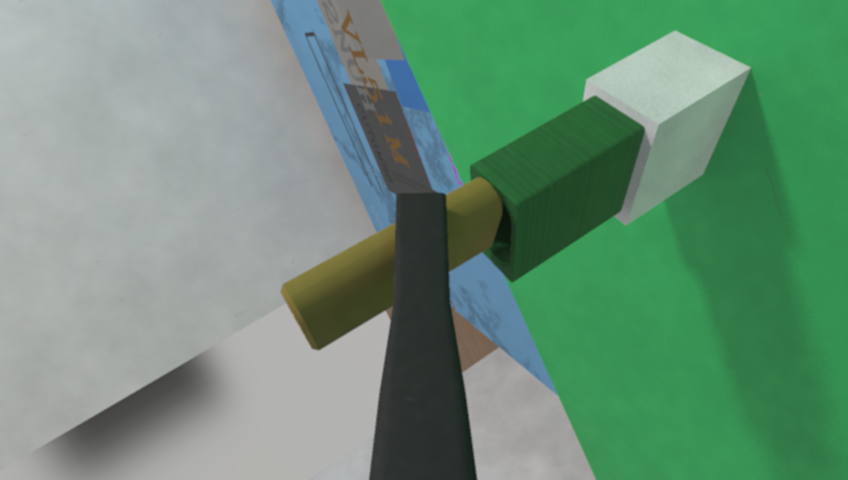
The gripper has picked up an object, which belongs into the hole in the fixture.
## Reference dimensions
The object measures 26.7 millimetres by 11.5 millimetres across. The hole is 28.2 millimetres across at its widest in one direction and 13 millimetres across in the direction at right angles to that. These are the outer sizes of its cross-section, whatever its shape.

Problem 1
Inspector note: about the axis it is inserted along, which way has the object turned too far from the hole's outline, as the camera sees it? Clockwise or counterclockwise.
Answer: clockwise
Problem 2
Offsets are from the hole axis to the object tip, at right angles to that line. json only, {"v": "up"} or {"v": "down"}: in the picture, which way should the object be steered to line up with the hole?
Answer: {"v": "down"}
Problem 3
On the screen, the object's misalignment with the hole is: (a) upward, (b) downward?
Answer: (a) upward
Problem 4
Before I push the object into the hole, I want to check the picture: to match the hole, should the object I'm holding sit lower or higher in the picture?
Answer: lower
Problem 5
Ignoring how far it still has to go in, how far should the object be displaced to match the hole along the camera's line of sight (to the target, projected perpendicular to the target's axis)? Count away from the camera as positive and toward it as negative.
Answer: +3.2 mm
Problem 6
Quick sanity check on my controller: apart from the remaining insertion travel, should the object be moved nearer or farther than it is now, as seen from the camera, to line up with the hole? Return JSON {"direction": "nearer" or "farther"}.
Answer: {"direction": "farther"}
